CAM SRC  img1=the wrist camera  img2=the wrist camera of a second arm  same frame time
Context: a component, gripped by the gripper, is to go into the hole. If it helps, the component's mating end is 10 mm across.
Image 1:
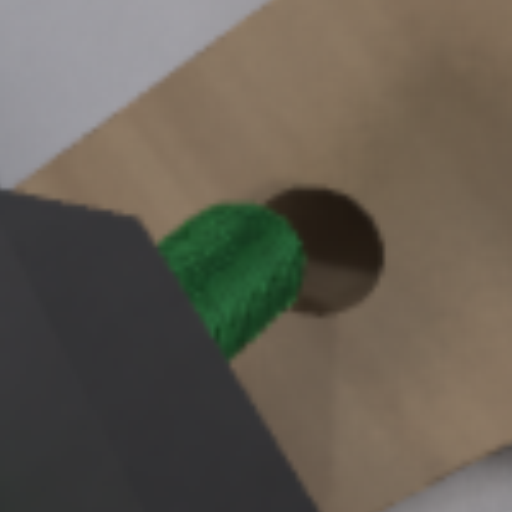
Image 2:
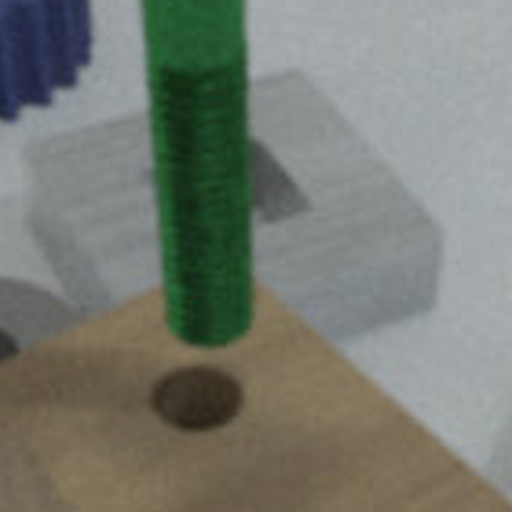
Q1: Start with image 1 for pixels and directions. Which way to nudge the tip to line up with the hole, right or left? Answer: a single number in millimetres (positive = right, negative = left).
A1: 2.5
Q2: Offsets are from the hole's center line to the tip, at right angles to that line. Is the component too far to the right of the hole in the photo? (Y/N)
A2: N
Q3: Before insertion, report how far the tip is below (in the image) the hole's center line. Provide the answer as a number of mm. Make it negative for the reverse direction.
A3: -1.3
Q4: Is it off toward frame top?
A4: Yes
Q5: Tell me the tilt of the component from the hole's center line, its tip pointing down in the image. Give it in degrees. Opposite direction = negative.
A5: -1
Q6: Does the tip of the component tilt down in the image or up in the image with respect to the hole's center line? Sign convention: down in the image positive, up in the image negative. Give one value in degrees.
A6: -1
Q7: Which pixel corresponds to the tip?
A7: (240, 260)
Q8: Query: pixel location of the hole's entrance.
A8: (313, 251)
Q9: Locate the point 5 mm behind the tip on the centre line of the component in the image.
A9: (219, 278)
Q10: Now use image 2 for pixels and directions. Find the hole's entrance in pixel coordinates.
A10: (197, 398)
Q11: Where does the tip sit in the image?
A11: (210, 320)
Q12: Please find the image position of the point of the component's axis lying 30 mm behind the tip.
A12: (197, 89)
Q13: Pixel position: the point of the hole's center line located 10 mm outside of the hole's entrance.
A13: (194, 332)
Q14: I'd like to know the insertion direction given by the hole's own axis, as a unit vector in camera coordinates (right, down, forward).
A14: [0.02, 0.64, 0.77]
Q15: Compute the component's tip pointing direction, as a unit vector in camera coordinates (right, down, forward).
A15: [0.03, 0.61, 0.79]
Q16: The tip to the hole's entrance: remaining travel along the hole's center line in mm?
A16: 9.7 mm
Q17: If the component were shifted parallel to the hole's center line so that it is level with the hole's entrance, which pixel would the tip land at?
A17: (212, 384)
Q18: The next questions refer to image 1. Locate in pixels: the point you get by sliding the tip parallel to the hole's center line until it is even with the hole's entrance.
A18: (283, 229)
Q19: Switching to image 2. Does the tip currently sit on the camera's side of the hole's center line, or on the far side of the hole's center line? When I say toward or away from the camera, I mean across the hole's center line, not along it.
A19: far side
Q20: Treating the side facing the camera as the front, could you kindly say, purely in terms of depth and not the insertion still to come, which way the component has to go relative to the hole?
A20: Toward the front
